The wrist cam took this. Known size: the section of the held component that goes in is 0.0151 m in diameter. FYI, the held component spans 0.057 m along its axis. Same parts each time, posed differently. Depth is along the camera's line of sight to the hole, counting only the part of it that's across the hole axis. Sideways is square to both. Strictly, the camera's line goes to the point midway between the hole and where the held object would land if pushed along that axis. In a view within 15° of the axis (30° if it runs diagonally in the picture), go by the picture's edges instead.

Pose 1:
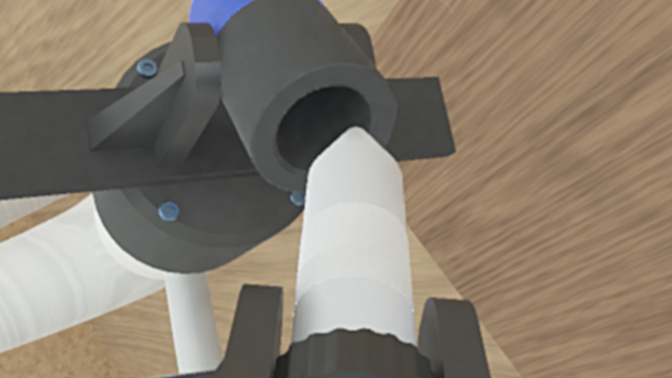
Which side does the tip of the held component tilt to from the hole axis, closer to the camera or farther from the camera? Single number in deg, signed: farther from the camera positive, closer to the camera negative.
16.6
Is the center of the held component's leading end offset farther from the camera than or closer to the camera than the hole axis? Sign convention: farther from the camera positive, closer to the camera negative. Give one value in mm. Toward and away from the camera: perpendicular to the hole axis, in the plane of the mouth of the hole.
3.7

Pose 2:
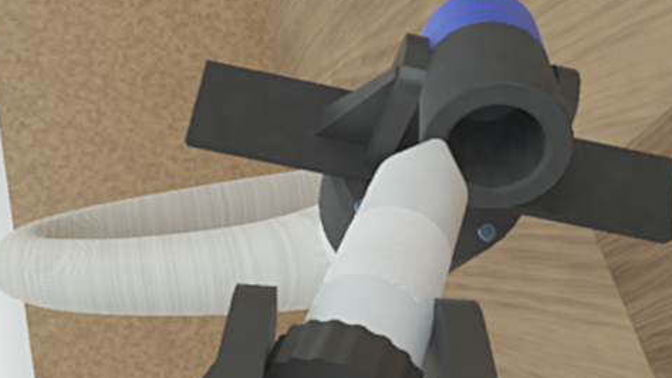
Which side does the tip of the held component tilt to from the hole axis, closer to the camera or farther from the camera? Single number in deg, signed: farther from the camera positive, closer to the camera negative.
3.3
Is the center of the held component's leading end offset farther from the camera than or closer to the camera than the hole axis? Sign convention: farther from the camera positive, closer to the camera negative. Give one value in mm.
-4.2

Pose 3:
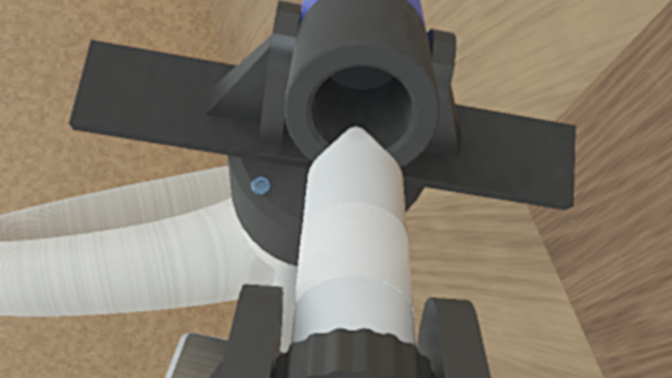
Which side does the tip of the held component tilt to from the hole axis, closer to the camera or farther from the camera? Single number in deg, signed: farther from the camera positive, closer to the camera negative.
0.0
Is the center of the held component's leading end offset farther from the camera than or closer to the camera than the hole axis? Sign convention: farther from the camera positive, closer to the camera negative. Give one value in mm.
3.4

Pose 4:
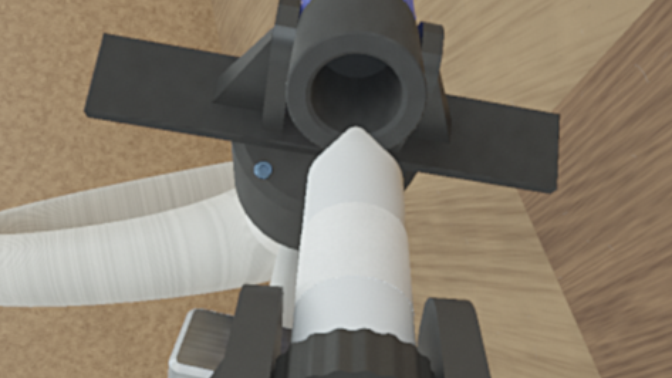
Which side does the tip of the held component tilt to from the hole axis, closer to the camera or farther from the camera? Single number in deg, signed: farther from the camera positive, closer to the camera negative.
0.0
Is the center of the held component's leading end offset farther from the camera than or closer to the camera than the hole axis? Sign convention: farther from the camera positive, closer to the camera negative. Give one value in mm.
0.0

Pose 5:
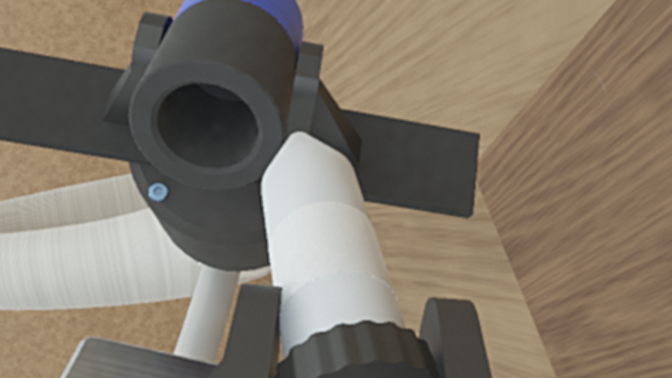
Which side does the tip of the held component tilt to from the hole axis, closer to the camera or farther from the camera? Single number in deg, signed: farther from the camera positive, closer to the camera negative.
5.4

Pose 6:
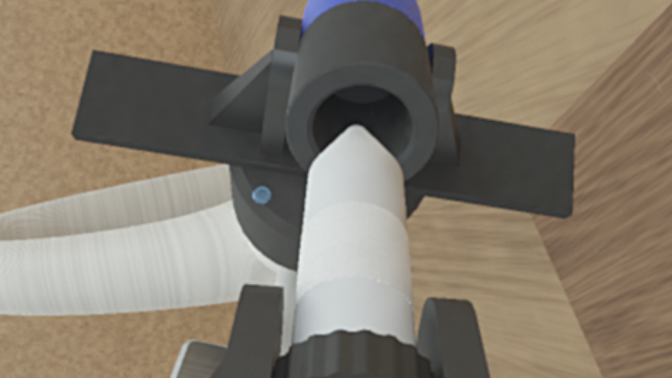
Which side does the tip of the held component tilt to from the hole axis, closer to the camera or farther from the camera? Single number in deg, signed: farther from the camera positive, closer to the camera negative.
0.0
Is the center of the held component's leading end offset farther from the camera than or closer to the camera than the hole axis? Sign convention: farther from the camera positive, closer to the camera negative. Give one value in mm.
-0.1

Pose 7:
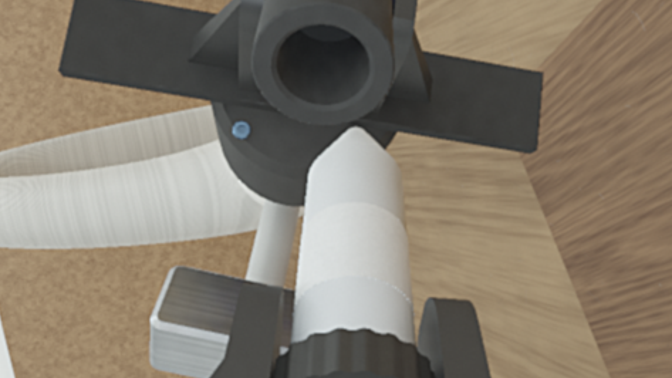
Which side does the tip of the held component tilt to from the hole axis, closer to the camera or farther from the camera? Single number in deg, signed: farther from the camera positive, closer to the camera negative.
5.7
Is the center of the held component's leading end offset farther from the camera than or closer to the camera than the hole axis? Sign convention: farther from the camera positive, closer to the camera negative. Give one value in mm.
3.4

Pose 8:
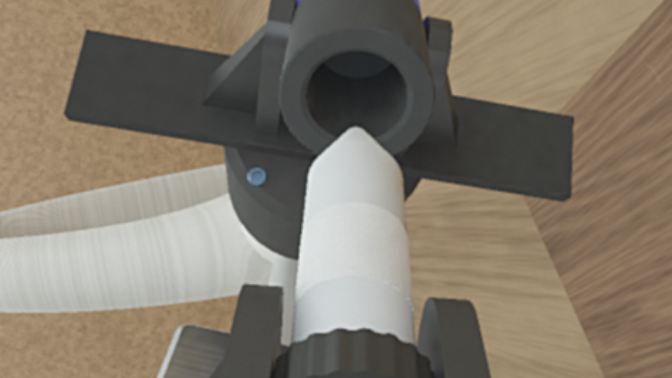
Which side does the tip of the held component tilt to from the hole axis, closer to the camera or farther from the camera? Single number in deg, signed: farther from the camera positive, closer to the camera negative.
0.0
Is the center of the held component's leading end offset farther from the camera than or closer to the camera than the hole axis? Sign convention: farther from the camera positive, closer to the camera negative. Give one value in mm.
5.7
